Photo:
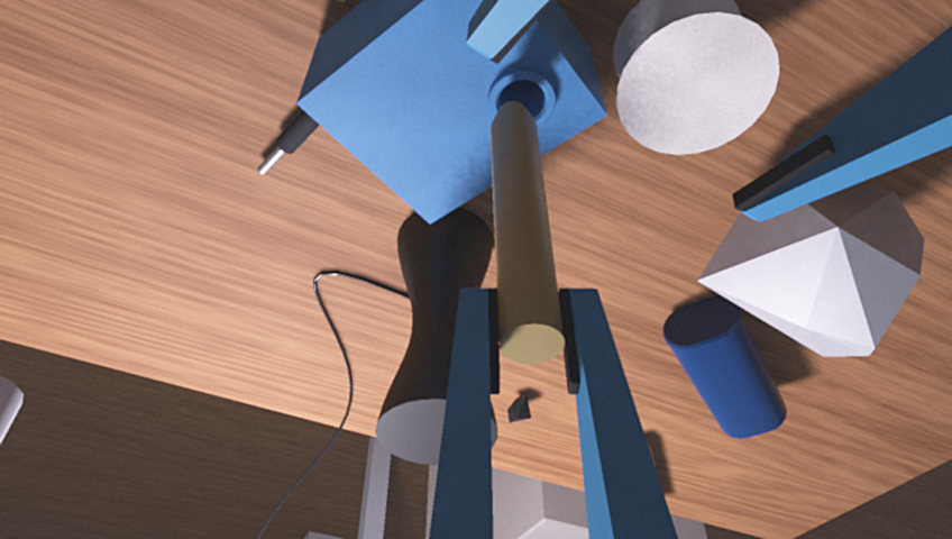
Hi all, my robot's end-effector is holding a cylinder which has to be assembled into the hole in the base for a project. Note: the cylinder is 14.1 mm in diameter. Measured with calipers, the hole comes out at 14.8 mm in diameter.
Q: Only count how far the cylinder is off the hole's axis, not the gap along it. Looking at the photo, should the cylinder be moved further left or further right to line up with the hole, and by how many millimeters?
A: Further right, 3.4 mm

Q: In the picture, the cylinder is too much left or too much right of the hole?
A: Too much left

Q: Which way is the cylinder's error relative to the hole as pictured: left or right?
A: Left
